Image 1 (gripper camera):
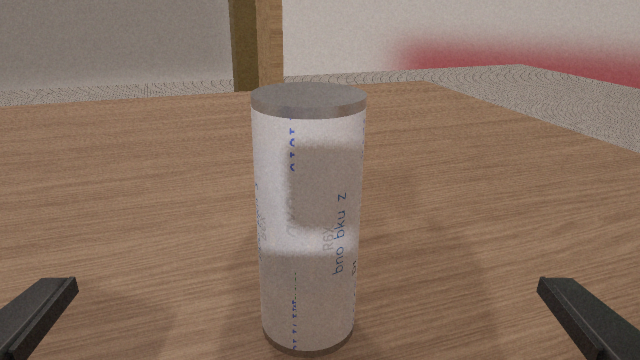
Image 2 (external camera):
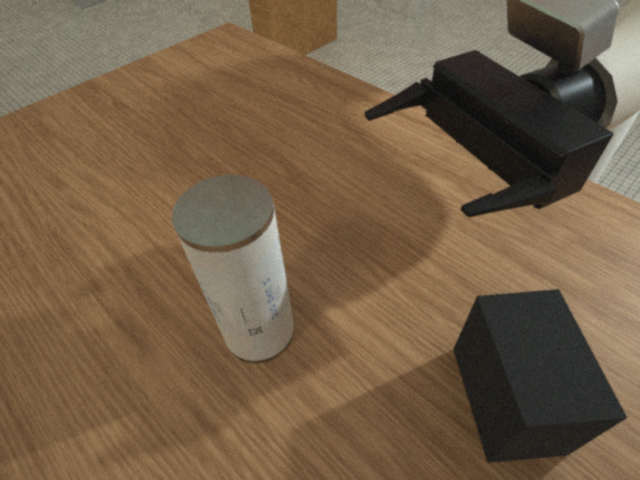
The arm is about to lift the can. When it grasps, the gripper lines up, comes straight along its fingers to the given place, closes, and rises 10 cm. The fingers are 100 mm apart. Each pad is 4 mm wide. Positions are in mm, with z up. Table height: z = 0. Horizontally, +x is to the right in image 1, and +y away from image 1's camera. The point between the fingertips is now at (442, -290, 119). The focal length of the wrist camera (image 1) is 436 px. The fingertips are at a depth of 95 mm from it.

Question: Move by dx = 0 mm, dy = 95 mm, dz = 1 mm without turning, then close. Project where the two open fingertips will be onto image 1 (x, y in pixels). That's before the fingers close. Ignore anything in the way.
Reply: (195, 139) and (435, 141)

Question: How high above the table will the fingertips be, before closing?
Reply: 120 mm

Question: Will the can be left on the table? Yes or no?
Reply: Yes

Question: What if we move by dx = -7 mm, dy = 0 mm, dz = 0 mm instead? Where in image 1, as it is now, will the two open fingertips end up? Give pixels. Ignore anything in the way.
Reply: (45, 283) and (505, 283)

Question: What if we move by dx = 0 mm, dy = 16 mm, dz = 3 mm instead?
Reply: (108, 234) and (511, 235)
